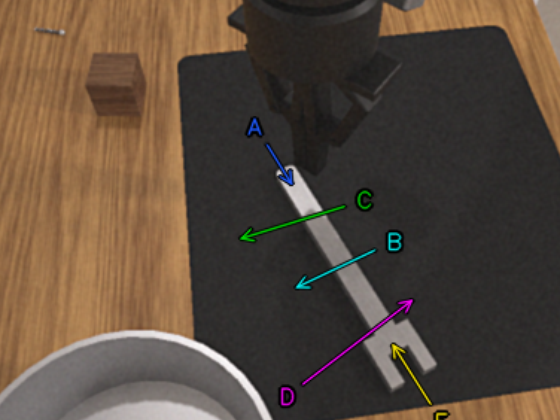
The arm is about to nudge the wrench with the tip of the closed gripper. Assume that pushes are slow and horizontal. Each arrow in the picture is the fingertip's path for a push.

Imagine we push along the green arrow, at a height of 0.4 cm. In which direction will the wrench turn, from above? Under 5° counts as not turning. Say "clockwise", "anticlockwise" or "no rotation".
anticlockwise
